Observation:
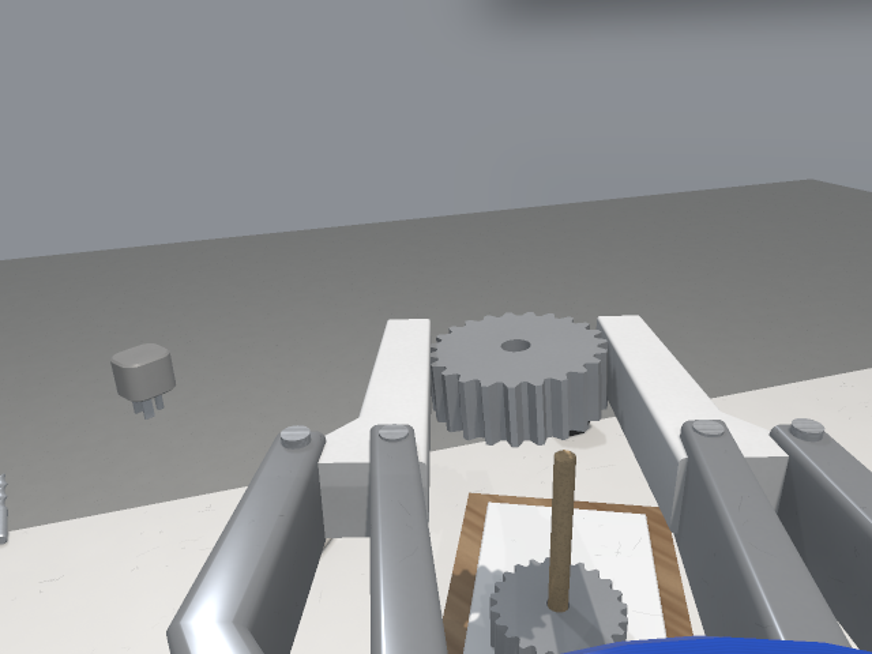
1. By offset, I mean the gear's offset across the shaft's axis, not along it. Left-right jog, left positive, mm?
-11.3 mm
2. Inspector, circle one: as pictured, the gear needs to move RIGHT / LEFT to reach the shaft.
Right
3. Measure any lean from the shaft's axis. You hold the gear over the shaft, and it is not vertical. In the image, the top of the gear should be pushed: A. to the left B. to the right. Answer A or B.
B
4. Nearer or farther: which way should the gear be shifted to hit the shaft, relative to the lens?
Farther
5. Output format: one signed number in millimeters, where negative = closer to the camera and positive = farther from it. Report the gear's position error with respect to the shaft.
-17.1
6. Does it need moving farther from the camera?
Yes.
